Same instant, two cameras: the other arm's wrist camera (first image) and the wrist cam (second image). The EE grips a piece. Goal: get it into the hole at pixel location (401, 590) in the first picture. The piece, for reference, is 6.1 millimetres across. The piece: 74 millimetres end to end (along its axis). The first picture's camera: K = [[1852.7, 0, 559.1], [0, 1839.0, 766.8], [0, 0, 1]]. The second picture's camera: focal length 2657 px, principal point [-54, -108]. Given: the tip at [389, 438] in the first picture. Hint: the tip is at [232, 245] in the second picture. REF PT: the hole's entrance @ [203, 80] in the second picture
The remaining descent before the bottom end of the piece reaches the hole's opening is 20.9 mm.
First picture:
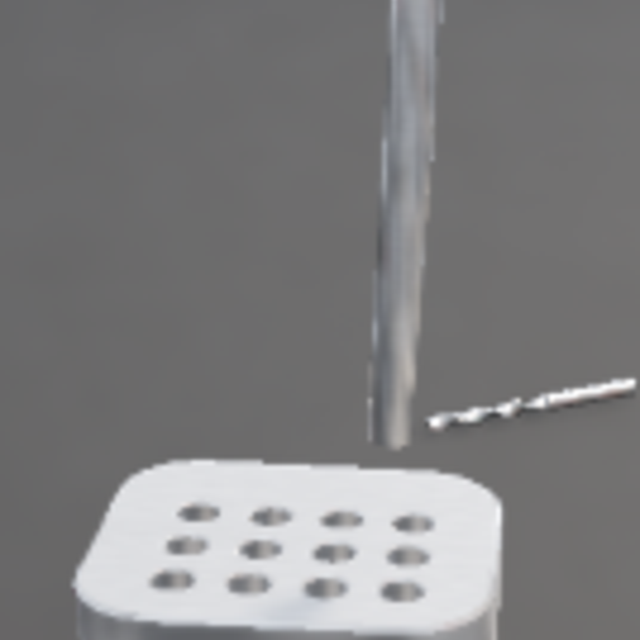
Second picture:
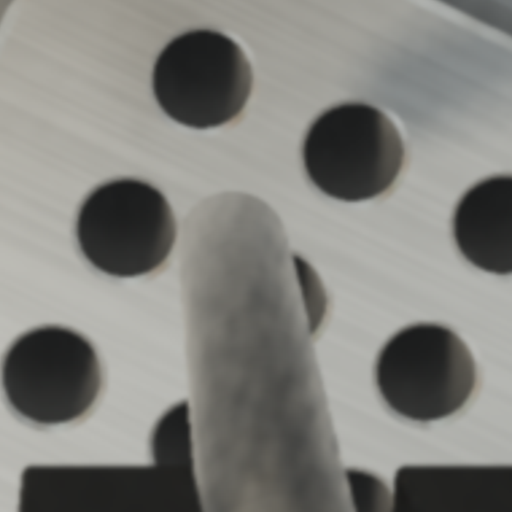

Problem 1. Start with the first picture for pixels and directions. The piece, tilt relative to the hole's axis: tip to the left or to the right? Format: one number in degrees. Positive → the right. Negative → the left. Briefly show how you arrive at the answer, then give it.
Tip at [389, 438]
50 mm back along its center line: [412, 59]
If it were straight, that would be at [388, 60]
The difference has a component of 24.7 px to the right
At about 8.22 px/mm, that's 24.7 / 8.22 = 3.0 mm
Its back end leans asin(3.0 / 50) = 3° that way, so its tip points to the left
Final answer: -3
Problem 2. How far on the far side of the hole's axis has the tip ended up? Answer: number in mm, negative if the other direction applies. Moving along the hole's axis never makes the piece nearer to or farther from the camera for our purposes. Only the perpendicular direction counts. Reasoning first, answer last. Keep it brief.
Tip at [389, 438], hole at [401, 590]
Gap along the axis ≈ 20.9 mm
Pushed straight in, it lands at [389, 573]
Its miss has a component of 17.3 px further from the camera
Scale that way ≈ 3.35 px/mm
Offset = 17.3 / 3.35 = 5.2 mm
Final answer: 5.2
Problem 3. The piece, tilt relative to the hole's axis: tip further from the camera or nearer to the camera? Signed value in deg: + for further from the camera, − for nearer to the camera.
-2
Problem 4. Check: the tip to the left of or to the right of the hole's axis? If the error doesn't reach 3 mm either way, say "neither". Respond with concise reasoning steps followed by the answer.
Tip at [389, 438], hole at [401, 590]
Gap along the axis ≈ 20.9 mm
Pushed straight in, it lands at [389, 573]
Its miss has a component of 11.6 px to the left
Scale that way ≈ 7.07 px/mm
Offset = 11.6 / 7.07 = 1.6 mm
Final answer: neither
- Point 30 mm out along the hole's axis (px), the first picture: [401, 391]
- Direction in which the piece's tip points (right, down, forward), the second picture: [0.07, -0.12, 0.99]
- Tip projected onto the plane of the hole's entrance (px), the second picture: [196, 164]
